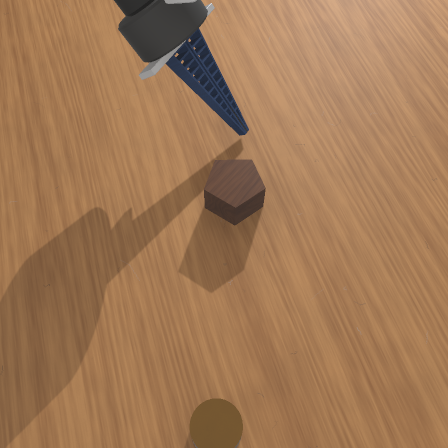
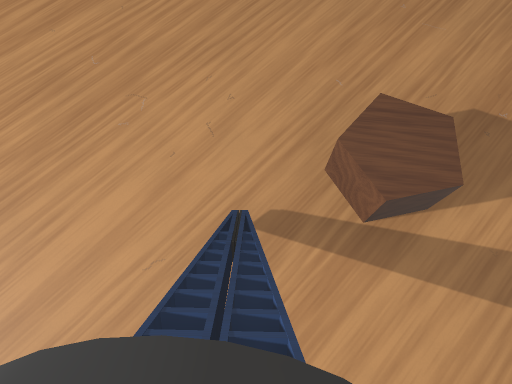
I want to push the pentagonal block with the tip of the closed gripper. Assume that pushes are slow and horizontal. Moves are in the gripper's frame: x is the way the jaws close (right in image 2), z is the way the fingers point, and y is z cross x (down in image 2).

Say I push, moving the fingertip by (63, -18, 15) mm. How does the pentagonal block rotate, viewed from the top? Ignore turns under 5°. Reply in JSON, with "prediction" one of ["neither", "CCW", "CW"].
{"prediction": "neither"}

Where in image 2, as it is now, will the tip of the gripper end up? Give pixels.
(360, 178)

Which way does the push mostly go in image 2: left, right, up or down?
right

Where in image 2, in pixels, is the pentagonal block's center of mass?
(390, 161)

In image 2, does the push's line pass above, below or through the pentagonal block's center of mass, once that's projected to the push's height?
Through it

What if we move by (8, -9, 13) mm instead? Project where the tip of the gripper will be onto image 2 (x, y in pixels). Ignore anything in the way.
(255, 193)
